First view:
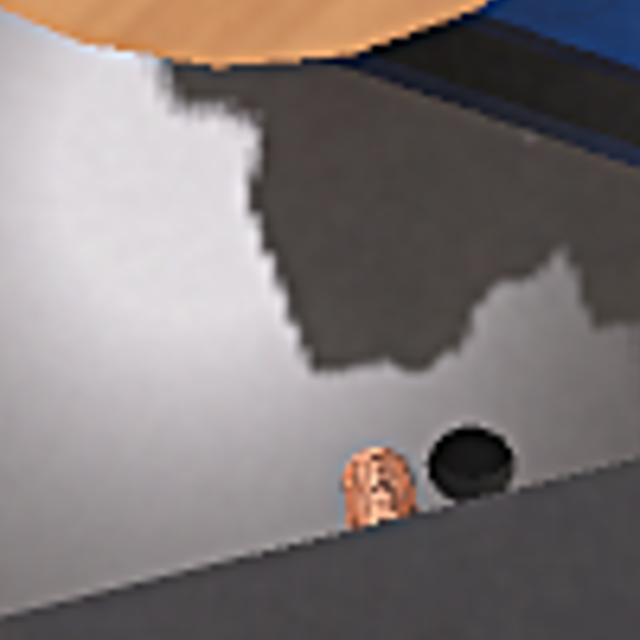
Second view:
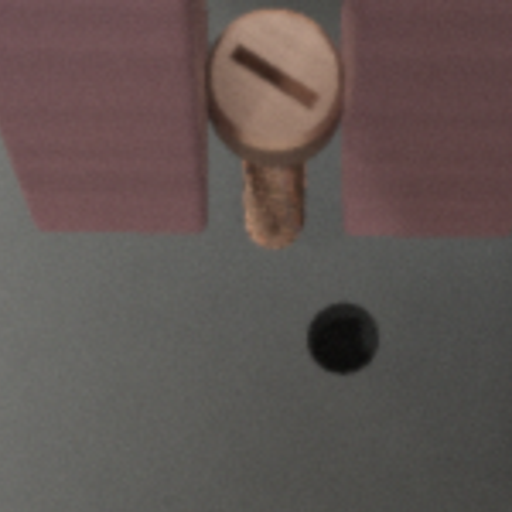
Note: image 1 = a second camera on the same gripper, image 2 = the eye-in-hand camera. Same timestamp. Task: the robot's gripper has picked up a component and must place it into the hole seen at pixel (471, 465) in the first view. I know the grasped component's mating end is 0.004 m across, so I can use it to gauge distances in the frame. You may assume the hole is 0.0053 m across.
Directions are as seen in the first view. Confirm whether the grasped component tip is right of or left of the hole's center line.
Left
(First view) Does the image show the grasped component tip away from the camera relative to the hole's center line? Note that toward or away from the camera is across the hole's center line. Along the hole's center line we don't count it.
No
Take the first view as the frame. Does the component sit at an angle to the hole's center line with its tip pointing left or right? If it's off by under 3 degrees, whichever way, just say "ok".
Left
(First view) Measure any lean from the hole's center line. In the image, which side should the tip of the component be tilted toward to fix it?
Right
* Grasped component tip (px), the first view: (378, 477)
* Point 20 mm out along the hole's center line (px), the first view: (458, 633)
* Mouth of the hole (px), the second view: (343, 338)
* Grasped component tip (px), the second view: (275, 221)
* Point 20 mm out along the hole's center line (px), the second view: (318, 245)
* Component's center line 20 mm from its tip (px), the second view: (274, 98)
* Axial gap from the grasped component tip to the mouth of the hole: 9.9 mm
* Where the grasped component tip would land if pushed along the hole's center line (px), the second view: (290, 269)
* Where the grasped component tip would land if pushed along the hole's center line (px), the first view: (388, 401)
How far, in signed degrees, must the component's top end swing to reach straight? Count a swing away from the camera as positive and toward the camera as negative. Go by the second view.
+3°
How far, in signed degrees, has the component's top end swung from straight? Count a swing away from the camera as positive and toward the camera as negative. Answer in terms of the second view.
-3°
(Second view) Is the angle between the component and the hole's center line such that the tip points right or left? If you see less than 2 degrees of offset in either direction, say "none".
Left
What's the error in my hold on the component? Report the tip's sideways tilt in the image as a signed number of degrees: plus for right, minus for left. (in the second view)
-6°
